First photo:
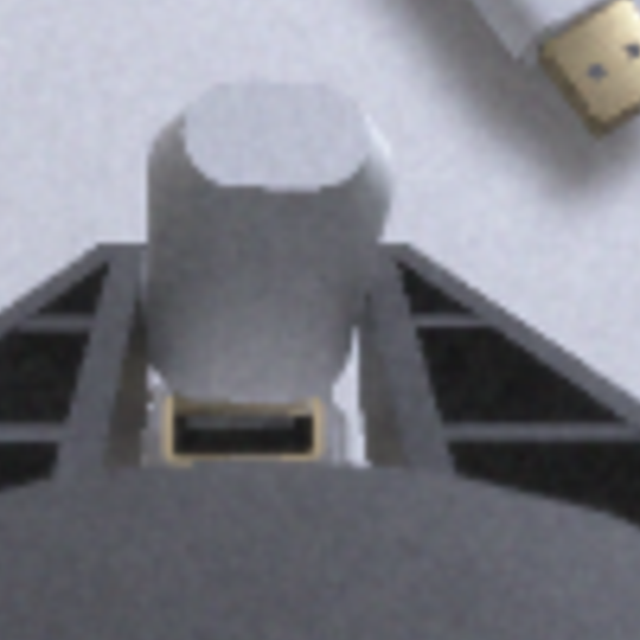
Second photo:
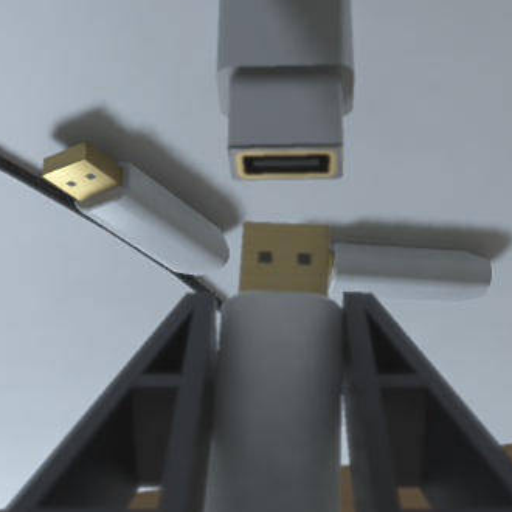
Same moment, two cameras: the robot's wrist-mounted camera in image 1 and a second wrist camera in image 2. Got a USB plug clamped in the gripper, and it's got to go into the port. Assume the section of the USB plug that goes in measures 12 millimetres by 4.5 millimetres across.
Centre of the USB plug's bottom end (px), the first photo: [241, 389]
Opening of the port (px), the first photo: [242, 427]
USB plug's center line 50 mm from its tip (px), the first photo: [274, 144]
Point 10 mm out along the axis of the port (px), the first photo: [242, 393]
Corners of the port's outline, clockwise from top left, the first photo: [171, 402], [311, 397], [314, 453], [172, 458]
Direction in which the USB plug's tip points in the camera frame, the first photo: [-0.06, 0.35, 0.93]
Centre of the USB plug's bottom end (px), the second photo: [286, 230]
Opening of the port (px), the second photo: [286, 164]
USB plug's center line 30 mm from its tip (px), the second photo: [275, 437]
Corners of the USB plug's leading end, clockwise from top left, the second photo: [243, 220], [330, 223], [328, 239], [244, 236]
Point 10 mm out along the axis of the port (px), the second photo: [286, 223]
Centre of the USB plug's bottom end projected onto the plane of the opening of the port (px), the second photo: [286, 164]
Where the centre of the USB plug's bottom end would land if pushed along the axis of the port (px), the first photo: [242, 427]

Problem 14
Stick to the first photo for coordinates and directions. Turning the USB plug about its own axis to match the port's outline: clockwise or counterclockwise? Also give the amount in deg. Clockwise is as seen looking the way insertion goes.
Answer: Counterclockwise, 2 deg

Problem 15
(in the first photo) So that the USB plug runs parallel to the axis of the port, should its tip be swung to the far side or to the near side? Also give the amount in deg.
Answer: 0 deg

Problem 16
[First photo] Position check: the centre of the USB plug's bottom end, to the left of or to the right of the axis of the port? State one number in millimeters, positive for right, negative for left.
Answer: 0.0
